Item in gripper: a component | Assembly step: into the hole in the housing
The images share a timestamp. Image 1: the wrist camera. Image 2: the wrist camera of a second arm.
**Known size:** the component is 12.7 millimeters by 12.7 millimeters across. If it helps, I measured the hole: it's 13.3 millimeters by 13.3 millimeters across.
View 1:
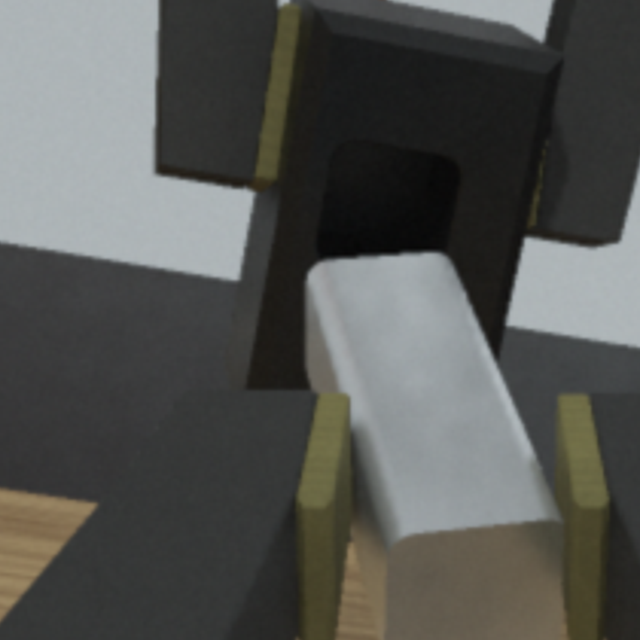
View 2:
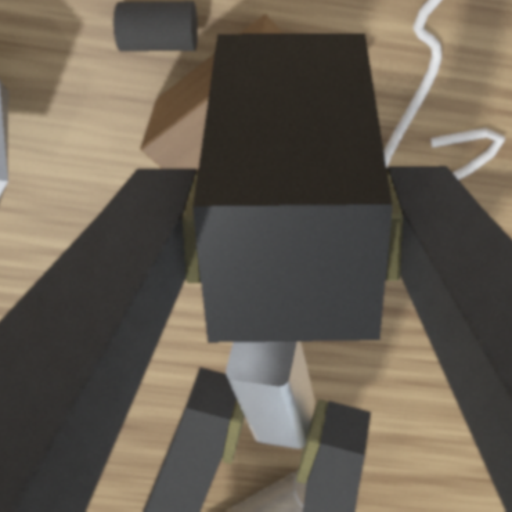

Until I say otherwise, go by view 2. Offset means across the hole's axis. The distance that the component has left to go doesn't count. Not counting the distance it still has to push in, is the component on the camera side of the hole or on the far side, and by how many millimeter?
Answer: On the far side, 3.8 mm.
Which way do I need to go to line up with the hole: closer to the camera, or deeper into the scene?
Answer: Closer to the camera.
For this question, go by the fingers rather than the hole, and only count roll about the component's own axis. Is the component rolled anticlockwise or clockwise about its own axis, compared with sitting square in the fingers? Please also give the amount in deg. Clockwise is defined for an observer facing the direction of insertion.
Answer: Clockwise, 2°
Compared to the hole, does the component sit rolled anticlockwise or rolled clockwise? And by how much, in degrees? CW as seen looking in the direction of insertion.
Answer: Anticlockwise, 12°
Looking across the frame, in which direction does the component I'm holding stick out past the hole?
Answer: To the left.
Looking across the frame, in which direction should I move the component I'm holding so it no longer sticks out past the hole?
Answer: To the right.
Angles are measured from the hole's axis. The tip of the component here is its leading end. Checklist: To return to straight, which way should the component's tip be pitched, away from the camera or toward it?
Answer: The tip should be pitched 14° away from the camera.
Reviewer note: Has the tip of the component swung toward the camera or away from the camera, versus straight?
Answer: The tip has swung 14° toward the camera.
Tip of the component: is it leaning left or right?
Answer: Left.
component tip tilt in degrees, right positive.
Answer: -7
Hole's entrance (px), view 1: (389, 213)
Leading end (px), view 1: (379, 320)
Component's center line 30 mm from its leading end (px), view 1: (454, 536)
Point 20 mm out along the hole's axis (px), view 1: (418, 261)
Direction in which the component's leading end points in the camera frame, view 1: [-0.24, -0.51, 0.82]
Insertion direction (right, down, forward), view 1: [-0.20, -0.27, 0.94]
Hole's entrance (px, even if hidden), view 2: (281, 260)
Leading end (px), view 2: (262, 352)
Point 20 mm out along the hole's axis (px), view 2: (283, 336)
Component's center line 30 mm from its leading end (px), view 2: (281, 406)
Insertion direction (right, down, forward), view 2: [0.01, -0.80, -0.60]
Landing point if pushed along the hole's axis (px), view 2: (257, 245)
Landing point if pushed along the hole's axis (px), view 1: (342, 241)
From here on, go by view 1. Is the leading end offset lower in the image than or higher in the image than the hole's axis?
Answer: Lower
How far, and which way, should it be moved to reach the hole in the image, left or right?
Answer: 4.8 mm right
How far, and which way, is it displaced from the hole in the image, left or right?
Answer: 4.8 mm left
